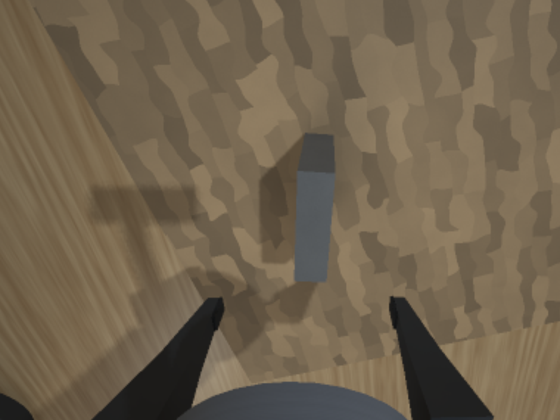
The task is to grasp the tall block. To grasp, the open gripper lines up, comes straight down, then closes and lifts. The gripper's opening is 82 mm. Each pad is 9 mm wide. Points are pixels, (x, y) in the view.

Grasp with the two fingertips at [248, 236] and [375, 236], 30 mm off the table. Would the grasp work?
Yes
